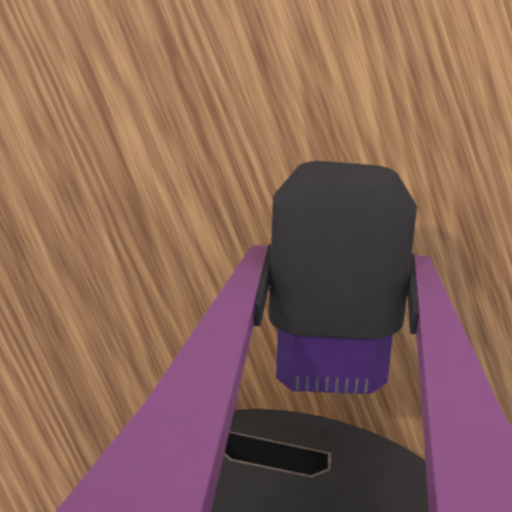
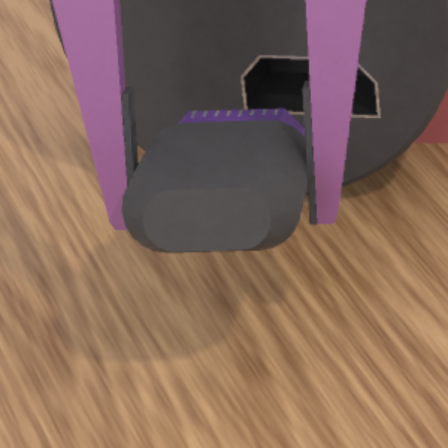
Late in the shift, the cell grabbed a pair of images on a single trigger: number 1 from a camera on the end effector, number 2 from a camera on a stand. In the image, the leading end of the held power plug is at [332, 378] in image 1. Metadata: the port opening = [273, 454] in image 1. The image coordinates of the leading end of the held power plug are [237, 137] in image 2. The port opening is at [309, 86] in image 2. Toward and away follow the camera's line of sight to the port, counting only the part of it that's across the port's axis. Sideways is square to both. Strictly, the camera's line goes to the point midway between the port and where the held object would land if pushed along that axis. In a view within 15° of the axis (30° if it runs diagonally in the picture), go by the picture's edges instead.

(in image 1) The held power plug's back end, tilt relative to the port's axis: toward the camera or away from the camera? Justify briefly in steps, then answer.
If it were straight, the held power plug would be seen about 67° from end-on
It's seen about 52° from end-on
Its back end leans 67 - 52 = 15° toward the camera, so its tip points away from the camera
Final answer: Toward
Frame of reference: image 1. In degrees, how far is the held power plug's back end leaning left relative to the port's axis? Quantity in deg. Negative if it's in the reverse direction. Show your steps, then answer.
Tip at [332, 378]
30 mm back along its center line: [342, 253]
If it were straight, that would be at [374, 245]
The difference has a component of 28.4 px left
At about 5.06 px/mm, that's 28.4 / 5.06 = 5.6 mm
Its back end leans asin(5.6 / 30) = 11° that way, so its tip points right
Final answer: 11
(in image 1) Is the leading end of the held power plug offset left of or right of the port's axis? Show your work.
Tip at [332, 378], port at [273, 454]
Gap along the axis ≈ 19.5 mm
Pushed straight in, it lands at [306, 461]
Its miss has a component of 33.5 px right
Scale that way ≈ 4.76 px/mm
Offset = 33.5 / 4.76 = 7.0 mm
Final answer: Right
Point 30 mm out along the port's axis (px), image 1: [313, 324]
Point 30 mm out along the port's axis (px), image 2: [260, 171]
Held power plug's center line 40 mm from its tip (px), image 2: [212, 206]
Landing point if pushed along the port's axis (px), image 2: [270, 84]
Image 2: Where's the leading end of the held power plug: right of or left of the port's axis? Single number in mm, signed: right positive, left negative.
-6.0
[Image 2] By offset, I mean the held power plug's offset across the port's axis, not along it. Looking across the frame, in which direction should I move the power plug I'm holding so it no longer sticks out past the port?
To the right.
